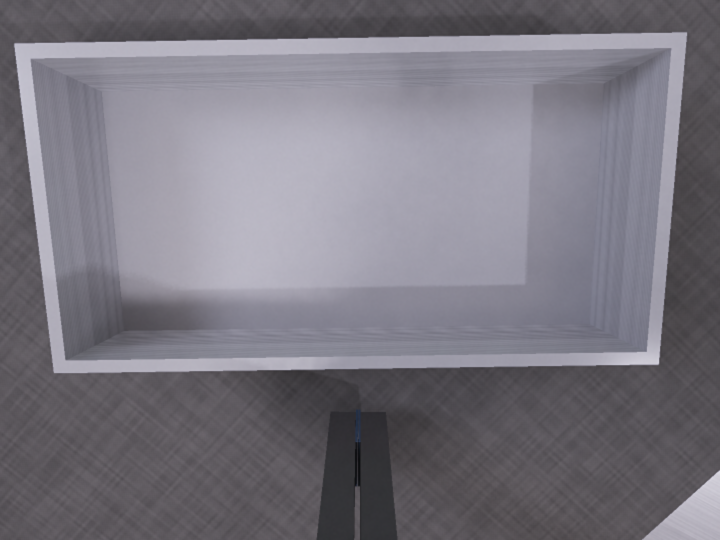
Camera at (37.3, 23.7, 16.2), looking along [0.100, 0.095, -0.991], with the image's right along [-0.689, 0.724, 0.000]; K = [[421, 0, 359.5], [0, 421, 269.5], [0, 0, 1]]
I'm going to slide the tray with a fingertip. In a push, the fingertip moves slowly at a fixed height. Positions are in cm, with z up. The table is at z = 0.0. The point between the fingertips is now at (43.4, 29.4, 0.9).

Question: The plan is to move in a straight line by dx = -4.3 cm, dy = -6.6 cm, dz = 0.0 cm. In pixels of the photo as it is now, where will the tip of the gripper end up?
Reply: (308, 231)

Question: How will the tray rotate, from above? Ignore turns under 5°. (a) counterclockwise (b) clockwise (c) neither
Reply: b
